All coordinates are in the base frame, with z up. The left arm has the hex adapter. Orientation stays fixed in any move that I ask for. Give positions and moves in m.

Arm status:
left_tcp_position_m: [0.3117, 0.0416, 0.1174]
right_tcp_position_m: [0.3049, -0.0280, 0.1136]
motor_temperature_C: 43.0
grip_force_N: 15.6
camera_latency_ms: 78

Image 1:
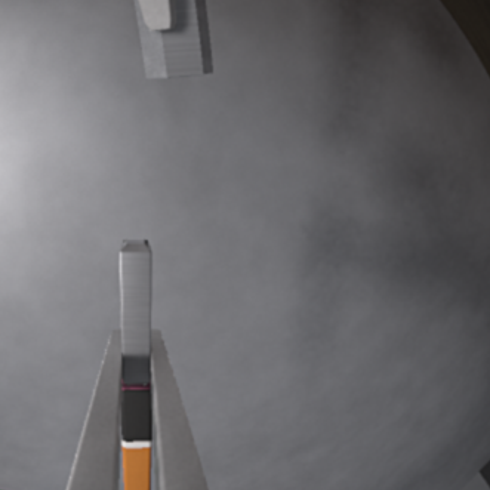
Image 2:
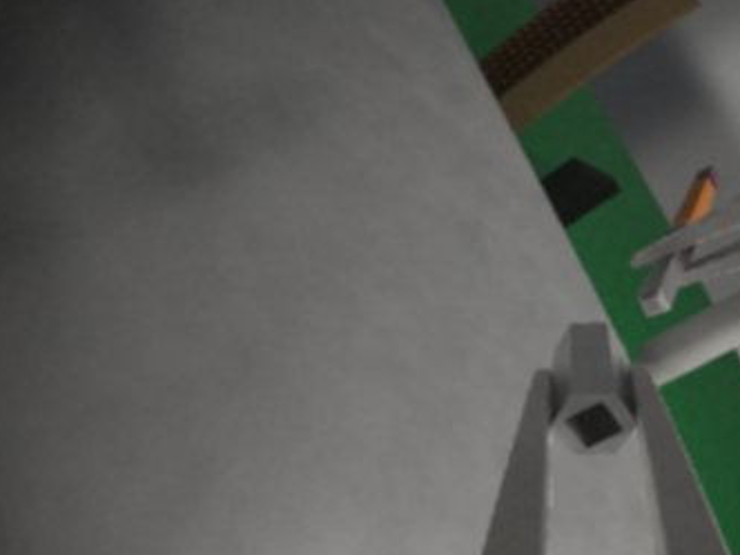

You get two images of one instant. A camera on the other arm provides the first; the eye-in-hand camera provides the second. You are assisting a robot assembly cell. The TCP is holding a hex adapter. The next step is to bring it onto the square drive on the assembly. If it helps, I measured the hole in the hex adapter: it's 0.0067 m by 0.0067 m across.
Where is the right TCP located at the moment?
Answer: [0.3049, -0.0280, 0.1136]

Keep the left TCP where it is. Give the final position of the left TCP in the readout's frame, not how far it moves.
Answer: [0.3117, 0.0416, 0.1174]

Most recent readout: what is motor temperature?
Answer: 43.0 C
